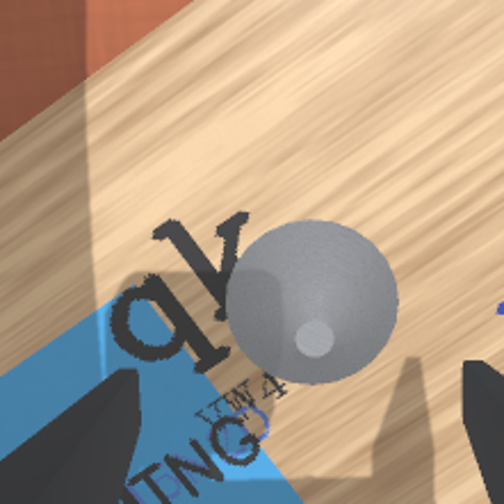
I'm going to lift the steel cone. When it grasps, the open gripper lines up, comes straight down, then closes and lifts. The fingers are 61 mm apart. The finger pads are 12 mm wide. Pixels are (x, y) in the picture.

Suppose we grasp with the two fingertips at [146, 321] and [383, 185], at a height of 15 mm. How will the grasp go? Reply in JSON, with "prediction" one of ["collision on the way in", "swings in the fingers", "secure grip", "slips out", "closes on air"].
{"prediction": "closes on air"}
